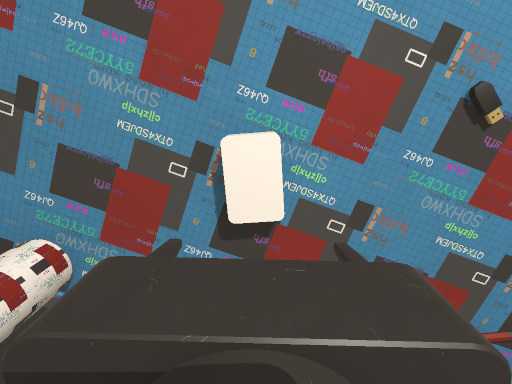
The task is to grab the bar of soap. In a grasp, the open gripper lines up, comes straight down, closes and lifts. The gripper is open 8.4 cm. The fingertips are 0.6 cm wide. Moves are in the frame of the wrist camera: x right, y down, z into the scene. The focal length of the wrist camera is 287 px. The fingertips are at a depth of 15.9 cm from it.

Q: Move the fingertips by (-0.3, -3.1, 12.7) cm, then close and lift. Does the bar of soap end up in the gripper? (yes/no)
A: yes

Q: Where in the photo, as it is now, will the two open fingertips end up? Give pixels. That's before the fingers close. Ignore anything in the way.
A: (211, 189) and (295, 191)

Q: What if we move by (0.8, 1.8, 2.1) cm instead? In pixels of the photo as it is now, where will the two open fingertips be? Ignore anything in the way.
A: (202, 265) and (337, 269)

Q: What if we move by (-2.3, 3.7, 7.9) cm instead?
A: (179, 270) and (280, 273)

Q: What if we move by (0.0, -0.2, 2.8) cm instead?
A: (192, 232) and (321, 235)

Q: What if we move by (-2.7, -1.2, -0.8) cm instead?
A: (126, 223) and (285, 227)

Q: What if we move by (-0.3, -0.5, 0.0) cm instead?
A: (177, 233) and (328, 237)

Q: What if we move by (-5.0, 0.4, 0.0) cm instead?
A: (91, 250) and (242, 254)

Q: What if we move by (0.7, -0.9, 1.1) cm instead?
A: (198, 224) and (340, 228)

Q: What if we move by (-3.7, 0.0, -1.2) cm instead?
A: (104, 247) and (267, 251)
